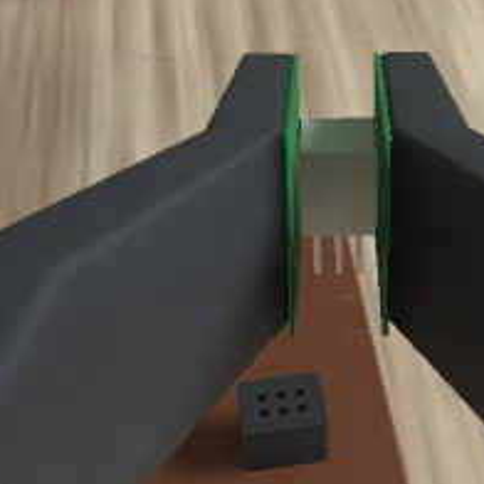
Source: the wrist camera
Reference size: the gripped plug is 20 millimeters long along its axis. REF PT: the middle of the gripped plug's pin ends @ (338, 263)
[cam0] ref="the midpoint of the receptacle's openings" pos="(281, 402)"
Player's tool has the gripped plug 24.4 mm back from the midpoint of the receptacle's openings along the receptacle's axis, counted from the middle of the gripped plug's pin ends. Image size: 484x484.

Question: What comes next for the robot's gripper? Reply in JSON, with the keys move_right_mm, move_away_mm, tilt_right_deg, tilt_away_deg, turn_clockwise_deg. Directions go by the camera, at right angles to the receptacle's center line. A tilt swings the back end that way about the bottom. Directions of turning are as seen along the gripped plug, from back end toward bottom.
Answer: {"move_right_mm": -7.9, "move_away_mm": -1.8, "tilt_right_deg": 0, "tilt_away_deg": 0, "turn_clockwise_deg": -9}
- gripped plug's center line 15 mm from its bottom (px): (337, 171)
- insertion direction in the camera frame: [0.00, 0.73, 0.68]
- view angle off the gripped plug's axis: 44.2°
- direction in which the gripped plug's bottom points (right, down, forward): [0.00, 0.73, 0.68]
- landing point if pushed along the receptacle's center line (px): (339, 389)
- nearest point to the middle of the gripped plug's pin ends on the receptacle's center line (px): (273, 277)
